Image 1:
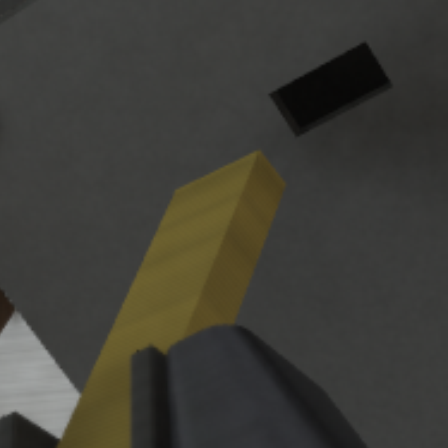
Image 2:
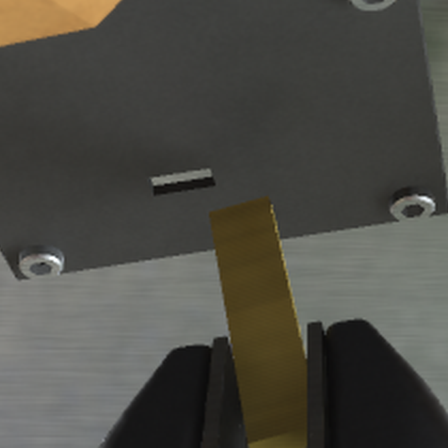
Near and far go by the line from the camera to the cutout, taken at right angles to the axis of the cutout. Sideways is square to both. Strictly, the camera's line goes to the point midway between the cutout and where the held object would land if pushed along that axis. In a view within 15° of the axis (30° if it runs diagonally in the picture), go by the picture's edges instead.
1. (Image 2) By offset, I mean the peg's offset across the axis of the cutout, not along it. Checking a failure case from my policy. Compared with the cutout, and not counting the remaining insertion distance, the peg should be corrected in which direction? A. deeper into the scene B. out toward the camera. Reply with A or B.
A

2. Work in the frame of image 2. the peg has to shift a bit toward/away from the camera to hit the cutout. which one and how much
away, 2.7 mm

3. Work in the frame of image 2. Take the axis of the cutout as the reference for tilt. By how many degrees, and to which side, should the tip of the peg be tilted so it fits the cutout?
6° to the right

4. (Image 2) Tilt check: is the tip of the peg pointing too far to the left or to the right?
left

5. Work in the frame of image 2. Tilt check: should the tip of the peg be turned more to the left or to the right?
right

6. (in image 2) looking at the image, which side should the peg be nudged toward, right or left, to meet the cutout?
left

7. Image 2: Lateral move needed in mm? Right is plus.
-8.1 mm

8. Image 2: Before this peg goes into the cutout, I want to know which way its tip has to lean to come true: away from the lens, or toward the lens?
Toward the lens
